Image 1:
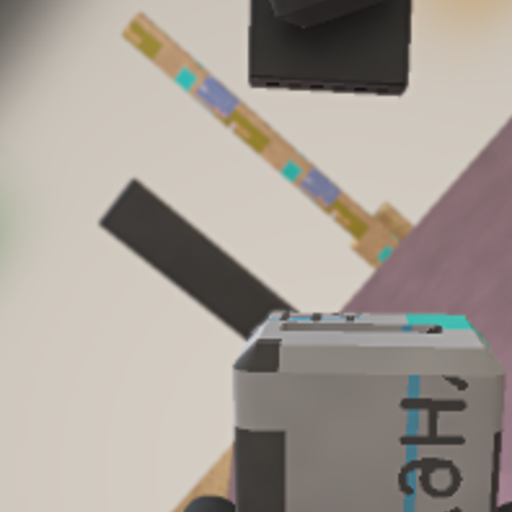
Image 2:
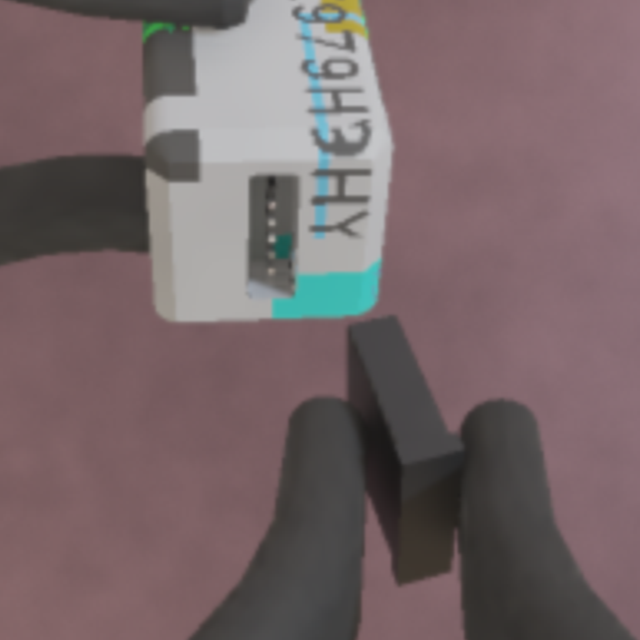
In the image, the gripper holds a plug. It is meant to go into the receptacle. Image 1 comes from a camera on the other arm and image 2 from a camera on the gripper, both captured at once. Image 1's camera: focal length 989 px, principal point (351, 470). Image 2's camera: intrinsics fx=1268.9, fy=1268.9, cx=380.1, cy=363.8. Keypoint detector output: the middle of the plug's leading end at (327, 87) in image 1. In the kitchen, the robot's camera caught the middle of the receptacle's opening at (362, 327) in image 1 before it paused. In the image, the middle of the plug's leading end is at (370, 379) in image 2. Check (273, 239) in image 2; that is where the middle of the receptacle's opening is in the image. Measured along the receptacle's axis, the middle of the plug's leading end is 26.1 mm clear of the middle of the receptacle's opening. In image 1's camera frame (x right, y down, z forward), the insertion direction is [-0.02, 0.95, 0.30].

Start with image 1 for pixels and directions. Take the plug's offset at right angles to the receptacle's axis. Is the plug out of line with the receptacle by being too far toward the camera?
No
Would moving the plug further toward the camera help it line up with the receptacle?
Yes
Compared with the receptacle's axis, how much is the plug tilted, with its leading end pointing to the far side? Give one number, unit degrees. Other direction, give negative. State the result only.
-10
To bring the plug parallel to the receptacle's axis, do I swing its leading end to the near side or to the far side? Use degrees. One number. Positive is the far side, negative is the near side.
10
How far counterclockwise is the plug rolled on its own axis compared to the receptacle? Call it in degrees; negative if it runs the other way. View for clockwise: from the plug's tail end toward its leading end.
4
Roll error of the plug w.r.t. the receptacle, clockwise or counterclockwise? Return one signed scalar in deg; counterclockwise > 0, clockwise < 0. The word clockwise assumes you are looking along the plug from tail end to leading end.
4
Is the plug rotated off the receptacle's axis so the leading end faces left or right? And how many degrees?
1° left
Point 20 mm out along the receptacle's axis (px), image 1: (365, 143)
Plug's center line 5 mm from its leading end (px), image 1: (329, 41)
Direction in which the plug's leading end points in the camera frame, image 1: [-0.04, 0.99, 0.13]
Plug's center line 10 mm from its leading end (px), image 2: (402, 458)
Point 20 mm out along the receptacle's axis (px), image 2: (288, 368)
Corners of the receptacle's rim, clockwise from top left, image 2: (248, 174), (300, 173), (295, 298), (247, 299)
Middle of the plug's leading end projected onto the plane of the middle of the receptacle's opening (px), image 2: (340, 207)
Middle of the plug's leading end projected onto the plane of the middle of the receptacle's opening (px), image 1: (325, 316)
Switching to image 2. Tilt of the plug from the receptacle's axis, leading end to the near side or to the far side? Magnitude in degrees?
3° to the near side
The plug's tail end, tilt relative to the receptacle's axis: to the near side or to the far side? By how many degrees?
3° to the far side
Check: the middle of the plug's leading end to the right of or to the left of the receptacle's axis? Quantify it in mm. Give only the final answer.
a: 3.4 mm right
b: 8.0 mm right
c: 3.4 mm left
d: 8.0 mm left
b
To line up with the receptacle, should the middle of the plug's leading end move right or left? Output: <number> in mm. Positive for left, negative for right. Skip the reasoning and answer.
8.0
